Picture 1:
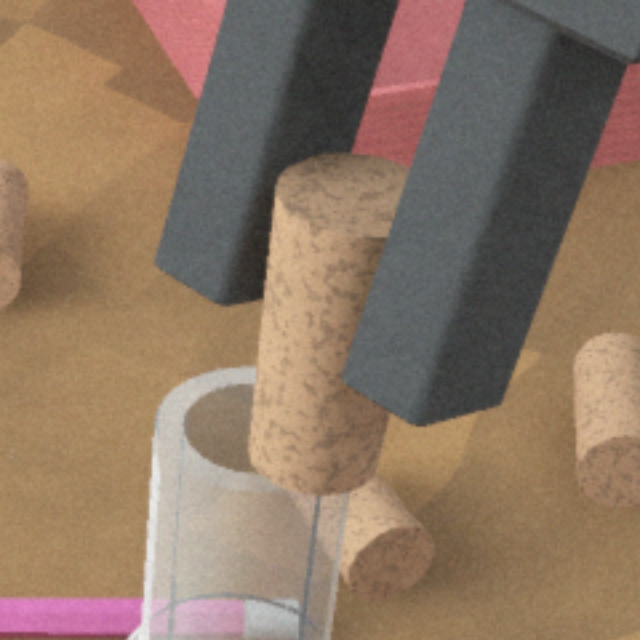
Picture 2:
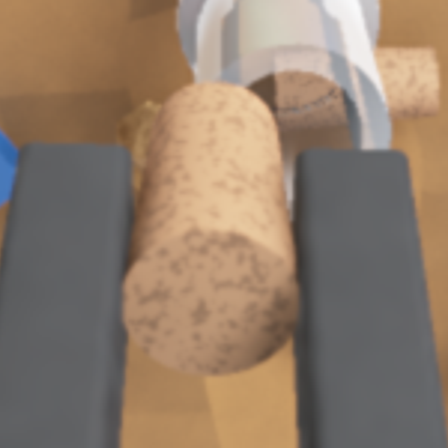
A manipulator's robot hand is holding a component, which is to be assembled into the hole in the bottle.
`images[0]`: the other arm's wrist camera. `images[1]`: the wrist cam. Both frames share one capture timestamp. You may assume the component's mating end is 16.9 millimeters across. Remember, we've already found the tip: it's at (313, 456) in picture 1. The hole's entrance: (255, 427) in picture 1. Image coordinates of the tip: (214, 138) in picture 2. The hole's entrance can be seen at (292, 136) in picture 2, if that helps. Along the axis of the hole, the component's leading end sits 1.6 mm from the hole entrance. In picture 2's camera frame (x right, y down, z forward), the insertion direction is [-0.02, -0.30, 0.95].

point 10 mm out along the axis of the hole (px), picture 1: (262, 361)
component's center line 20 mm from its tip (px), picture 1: (337, 314)
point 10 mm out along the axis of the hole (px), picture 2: (296, 172)
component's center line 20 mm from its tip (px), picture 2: (212, 223)
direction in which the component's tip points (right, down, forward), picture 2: [-0.02, -0.36, 0.93]
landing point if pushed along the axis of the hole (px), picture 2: (214, 132)
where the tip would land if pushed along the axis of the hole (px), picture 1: (311, 466)
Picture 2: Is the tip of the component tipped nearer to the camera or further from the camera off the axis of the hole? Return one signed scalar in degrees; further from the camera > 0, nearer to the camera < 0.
-3
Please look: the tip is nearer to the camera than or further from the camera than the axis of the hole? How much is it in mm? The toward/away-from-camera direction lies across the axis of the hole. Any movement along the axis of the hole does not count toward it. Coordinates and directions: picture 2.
nearer, 1.0 mm
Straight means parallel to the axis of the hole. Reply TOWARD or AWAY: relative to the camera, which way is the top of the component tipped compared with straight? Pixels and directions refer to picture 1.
AWAY
